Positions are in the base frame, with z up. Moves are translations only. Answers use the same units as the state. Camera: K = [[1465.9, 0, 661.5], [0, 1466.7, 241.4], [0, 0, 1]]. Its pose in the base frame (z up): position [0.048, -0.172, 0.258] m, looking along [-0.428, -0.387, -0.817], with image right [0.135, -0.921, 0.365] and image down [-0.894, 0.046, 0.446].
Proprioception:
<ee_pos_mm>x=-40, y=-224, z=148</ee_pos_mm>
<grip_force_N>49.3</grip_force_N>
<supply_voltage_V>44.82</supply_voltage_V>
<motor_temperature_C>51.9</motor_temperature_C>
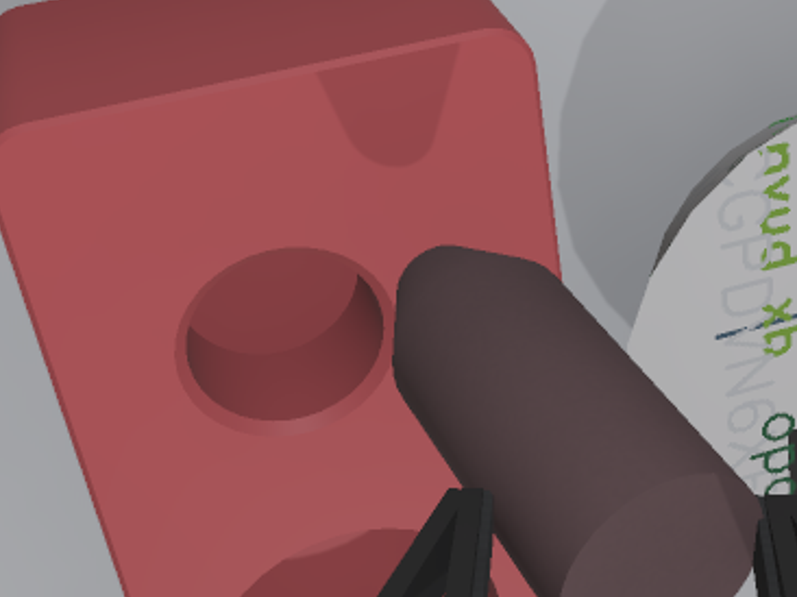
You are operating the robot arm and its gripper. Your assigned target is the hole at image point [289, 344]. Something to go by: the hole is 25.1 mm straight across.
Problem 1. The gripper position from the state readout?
x=-40, y=-224, z=148

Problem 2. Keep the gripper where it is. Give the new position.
x=-40, y=-224, z=148

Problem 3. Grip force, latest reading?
49.3 N
